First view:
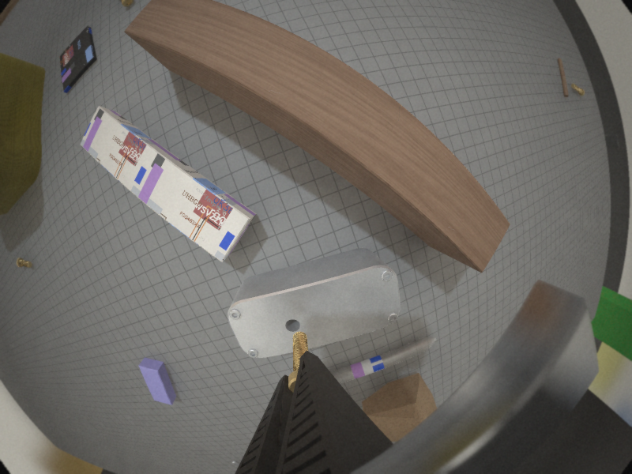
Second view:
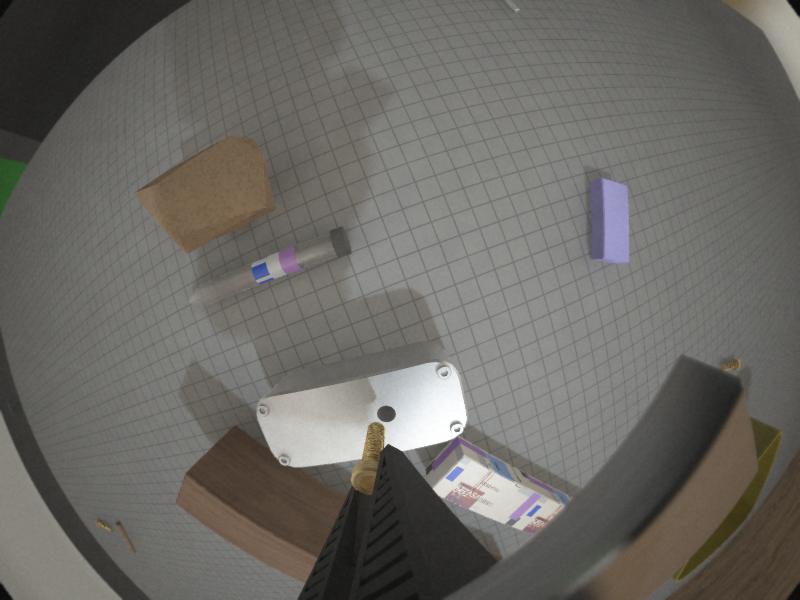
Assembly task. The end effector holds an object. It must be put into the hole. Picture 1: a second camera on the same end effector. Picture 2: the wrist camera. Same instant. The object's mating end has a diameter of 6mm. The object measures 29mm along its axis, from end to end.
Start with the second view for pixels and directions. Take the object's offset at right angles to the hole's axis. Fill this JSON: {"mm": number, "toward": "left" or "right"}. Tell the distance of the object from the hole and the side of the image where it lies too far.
{"mm": 3, "toward": "left"}
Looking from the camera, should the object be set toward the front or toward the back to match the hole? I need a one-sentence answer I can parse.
It should be set toward the front.
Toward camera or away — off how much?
1 mm away from the camera.
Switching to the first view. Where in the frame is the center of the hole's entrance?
[292, 325]
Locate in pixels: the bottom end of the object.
[299, 336]
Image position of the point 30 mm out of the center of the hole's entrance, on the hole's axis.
[293, 370]
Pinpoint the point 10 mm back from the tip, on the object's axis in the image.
[300, 351]
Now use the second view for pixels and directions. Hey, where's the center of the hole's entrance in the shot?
[386, 414]
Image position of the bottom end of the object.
[376, 429]
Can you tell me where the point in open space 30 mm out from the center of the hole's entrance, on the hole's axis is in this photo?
[382, 461]
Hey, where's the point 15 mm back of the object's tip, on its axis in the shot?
[373, 453]
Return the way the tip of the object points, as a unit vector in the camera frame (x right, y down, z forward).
[-0.01, -0.08, 1.00]
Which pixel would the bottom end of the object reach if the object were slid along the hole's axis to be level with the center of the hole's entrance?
[378, 416]
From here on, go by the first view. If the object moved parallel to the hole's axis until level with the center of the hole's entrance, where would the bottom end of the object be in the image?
[299, 324]
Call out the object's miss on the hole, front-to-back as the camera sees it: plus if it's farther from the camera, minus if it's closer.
-1 mm
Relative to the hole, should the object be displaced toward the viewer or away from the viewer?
Away from the viewer
